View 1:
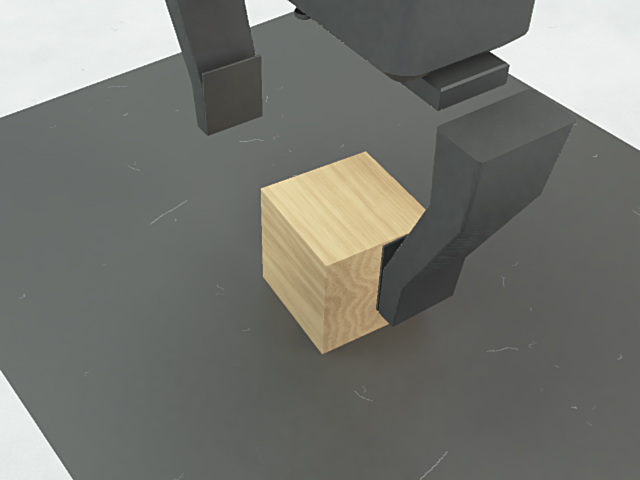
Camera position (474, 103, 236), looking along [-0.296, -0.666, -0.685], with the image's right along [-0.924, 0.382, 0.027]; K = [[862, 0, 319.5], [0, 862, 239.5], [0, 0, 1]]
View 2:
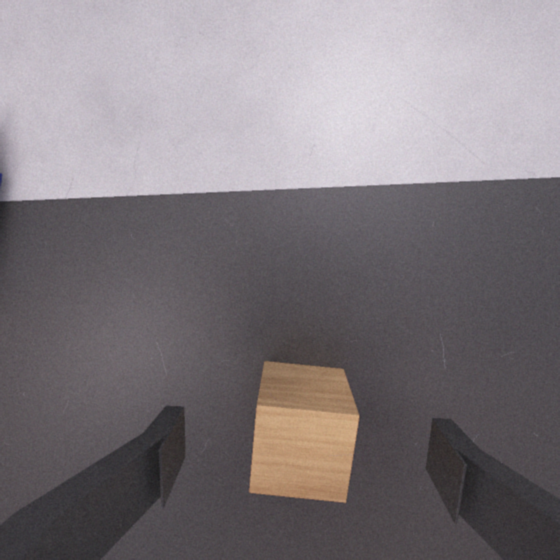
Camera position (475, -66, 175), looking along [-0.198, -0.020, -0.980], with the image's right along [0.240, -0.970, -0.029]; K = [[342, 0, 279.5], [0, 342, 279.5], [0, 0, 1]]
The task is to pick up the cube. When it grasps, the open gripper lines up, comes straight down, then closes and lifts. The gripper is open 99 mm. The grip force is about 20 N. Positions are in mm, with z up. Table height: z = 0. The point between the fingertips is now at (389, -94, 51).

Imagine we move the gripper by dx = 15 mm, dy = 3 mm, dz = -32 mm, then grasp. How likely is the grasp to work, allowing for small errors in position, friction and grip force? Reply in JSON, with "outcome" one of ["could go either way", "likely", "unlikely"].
{"outcome": "could go either way"}
